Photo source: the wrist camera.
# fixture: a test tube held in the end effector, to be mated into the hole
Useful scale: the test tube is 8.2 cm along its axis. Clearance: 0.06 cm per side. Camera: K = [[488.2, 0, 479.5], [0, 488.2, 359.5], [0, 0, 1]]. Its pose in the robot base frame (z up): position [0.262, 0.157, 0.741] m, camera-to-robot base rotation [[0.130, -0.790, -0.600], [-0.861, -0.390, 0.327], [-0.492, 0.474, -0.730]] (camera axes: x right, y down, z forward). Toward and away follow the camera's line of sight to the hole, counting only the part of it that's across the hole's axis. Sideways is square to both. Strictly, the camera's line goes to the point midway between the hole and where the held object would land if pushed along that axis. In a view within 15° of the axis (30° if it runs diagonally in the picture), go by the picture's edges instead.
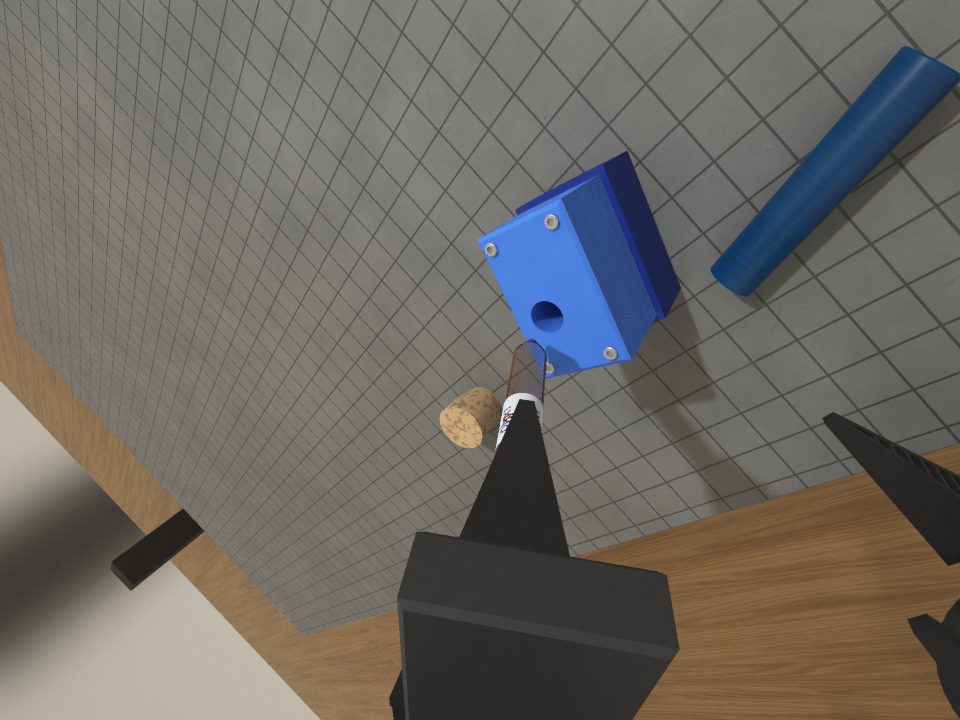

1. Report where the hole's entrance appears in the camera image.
[546, 317]
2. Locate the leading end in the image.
[531, 341]
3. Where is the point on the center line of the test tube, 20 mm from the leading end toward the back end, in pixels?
[528, 371]
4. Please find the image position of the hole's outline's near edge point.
[557, 306]
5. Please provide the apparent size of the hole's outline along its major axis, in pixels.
35
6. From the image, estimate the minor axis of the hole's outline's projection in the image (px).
29
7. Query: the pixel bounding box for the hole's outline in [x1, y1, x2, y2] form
[531, 301, 563, 332]
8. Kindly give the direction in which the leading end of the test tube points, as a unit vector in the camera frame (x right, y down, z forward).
[0.15, -0.53, 0.83]
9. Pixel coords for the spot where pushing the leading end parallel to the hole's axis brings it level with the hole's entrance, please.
[541, 331]
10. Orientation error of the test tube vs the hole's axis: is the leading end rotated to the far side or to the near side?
Far side
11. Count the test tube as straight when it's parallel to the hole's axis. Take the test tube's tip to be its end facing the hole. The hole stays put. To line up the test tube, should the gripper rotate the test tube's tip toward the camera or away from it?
Rotate the tip 12.2° toward the camera.
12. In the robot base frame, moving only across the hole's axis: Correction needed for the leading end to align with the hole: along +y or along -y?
-y
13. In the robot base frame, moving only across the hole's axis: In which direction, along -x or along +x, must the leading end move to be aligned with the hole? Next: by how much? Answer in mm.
7.1 mm +x
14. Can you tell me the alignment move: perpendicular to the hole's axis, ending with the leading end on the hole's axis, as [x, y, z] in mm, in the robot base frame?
[7.1, -0.8, 0.0]
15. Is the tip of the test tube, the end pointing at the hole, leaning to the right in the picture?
No
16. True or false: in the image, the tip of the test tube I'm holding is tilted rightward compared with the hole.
False
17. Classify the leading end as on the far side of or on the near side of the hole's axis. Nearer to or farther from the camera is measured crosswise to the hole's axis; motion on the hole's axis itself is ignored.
Far side
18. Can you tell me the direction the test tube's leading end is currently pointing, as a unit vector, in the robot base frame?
[-0.06, 0.35, -0.94]
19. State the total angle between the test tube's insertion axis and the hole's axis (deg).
20.8
